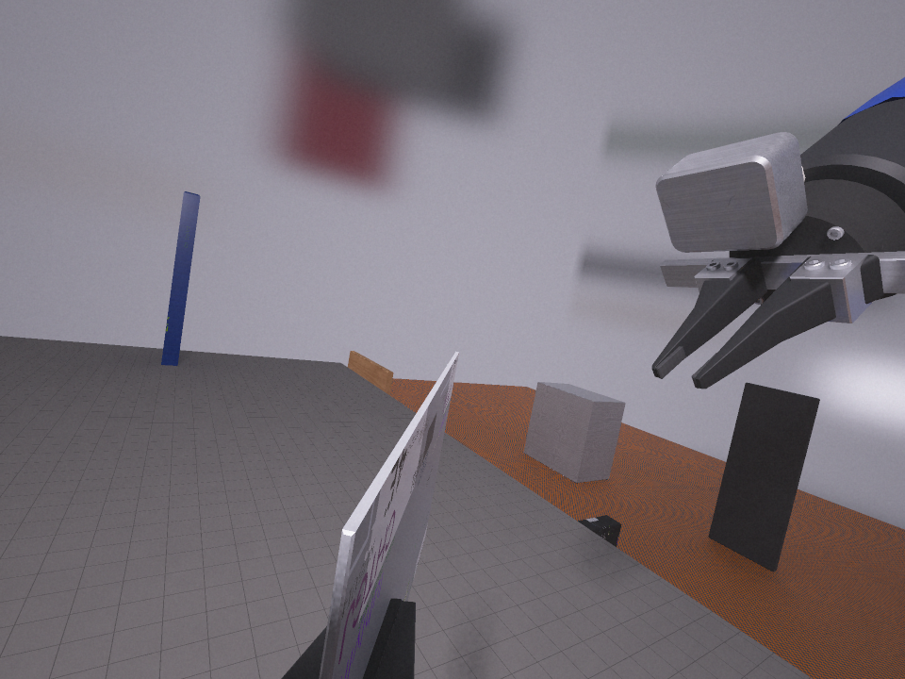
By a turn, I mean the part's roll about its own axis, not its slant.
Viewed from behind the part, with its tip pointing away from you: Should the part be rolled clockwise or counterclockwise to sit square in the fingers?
Counterclockwise

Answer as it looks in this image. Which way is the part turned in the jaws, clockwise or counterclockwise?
Clockwise

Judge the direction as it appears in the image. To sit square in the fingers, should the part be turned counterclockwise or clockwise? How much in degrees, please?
7.8 degrees counterclockwise

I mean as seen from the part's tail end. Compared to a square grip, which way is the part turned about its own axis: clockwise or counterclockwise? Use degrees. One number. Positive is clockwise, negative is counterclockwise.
7.8
